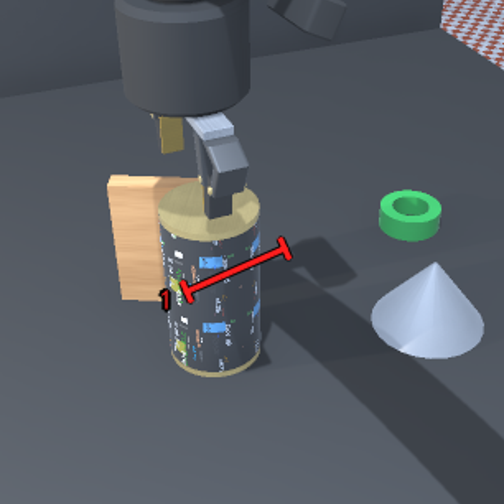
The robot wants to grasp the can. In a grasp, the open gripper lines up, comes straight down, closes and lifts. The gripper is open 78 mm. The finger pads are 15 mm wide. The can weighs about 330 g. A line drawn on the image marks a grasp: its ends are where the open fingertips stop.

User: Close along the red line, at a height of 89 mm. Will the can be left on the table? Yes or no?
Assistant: Yes
